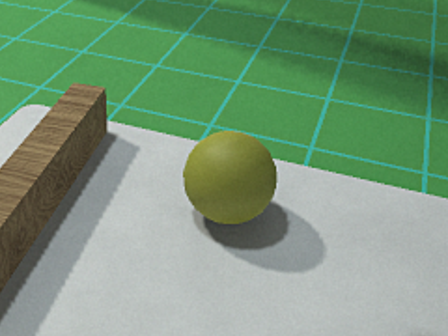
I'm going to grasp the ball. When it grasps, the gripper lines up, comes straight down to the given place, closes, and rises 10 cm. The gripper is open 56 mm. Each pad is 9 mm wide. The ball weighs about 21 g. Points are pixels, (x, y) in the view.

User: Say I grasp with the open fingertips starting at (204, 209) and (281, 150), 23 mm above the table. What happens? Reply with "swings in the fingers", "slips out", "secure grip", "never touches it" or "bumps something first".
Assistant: secure grip
